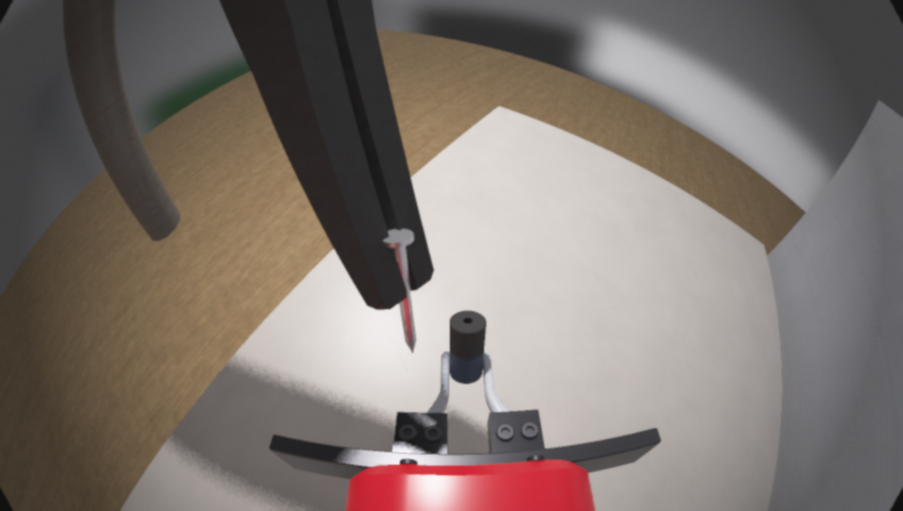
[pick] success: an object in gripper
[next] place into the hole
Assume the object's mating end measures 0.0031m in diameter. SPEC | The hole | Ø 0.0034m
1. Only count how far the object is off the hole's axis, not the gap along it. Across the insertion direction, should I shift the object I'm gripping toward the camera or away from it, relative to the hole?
I should shift it away from the camera.
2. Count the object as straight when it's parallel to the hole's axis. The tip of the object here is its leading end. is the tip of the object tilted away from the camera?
yes
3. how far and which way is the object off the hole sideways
16 mm left
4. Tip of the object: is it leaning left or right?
Right.
